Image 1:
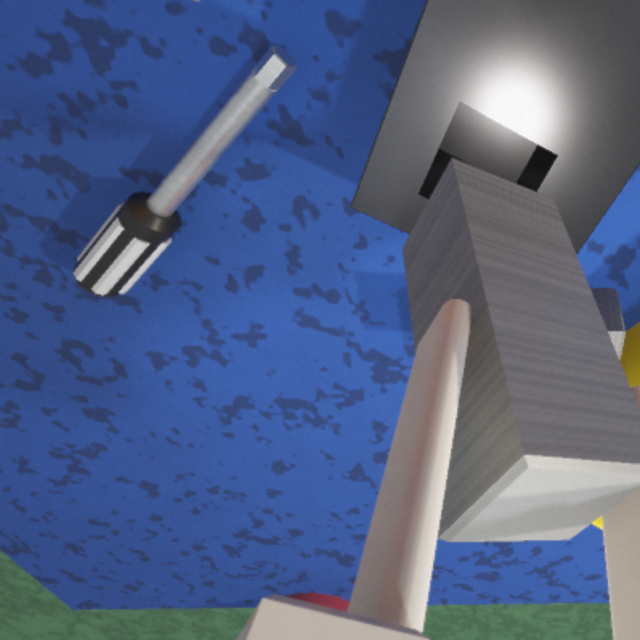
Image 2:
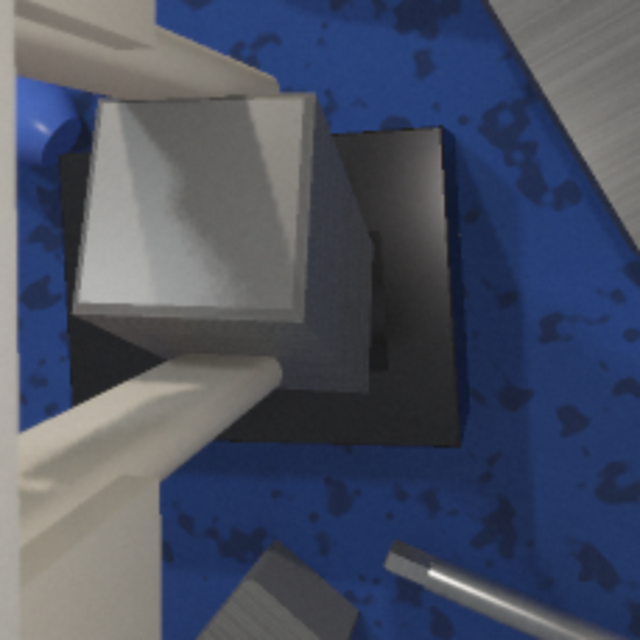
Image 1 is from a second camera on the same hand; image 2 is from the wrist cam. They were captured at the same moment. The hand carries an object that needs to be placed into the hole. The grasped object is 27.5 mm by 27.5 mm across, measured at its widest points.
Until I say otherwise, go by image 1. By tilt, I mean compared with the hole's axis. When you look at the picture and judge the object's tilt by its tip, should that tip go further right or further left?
The tip should go further right.

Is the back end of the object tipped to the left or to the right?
right

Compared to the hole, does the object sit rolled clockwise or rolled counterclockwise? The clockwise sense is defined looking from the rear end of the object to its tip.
clockwise

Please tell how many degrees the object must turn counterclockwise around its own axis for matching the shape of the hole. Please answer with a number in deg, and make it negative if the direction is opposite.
3

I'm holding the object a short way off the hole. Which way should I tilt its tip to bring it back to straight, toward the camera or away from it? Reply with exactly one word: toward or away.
away

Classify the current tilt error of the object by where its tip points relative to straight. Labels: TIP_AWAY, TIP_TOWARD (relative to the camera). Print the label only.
TIP_TOWARD

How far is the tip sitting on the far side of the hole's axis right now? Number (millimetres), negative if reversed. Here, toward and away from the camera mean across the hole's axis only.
1.5
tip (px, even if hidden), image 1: [476, 220]
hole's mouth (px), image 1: [486, 175]
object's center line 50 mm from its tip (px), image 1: [520, 387]
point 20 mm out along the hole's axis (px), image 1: [480, 208]
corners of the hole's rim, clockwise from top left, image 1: [459, 101], [558, 155], [509, 238], [418, 194]
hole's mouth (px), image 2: [315, 302]
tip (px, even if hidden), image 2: [297, 316]
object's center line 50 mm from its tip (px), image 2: [237, 250]
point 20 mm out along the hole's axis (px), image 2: [293, 314]
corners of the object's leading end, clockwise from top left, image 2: [236, 250], [366, 252], [362, 387], [227, 379]
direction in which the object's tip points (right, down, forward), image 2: [0.25, 0.30, 0.92]
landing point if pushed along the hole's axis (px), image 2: [322, 301]
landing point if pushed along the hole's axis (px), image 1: [484, 180]
